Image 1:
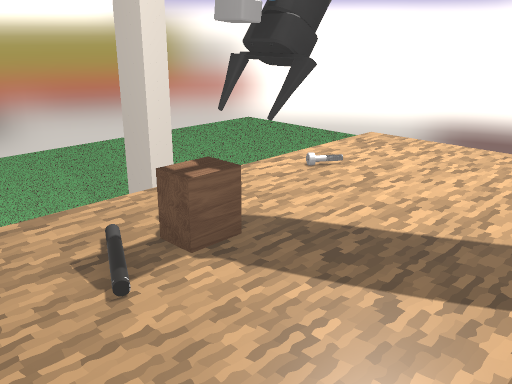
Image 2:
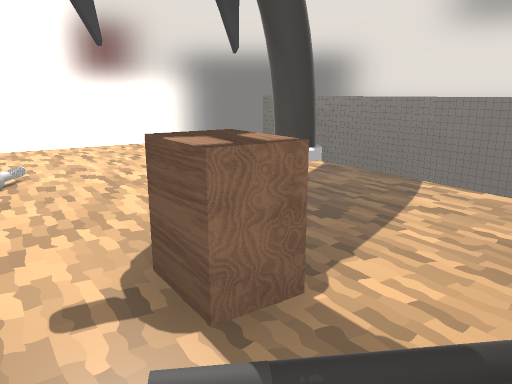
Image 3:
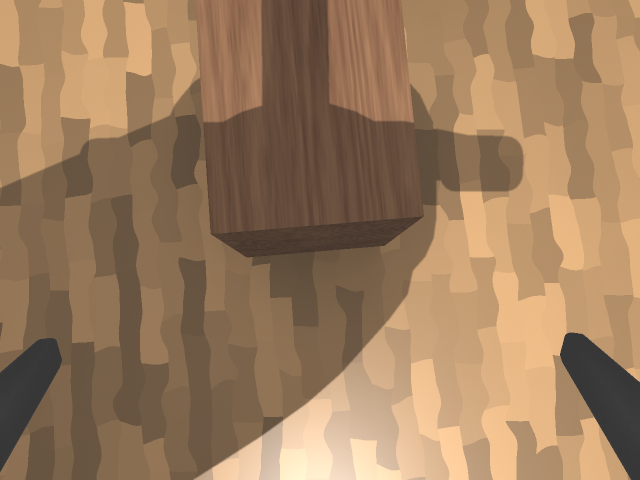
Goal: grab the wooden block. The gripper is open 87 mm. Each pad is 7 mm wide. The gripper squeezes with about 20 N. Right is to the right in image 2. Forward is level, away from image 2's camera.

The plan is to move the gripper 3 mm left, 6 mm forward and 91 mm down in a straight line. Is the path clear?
Yes
